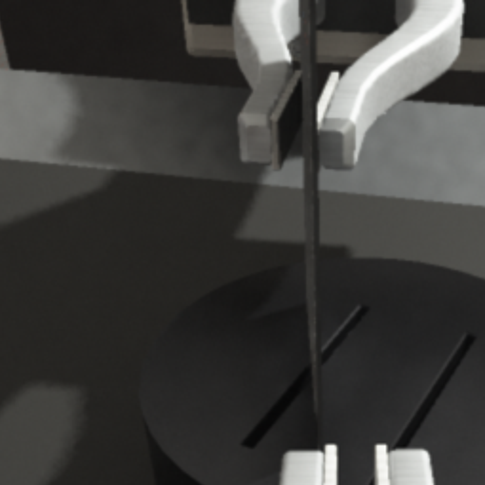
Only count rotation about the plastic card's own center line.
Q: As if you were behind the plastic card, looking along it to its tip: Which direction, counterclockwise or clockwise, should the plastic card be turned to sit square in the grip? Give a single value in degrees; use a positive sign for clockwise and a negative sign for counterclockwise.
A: 12
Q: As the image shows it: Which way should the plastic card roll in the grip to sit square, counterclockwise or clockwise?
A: clockwise
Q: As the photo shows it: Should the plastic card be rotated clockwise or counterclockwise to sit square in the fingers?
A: clockwise
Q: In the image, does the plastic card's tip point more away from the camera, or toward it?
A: away
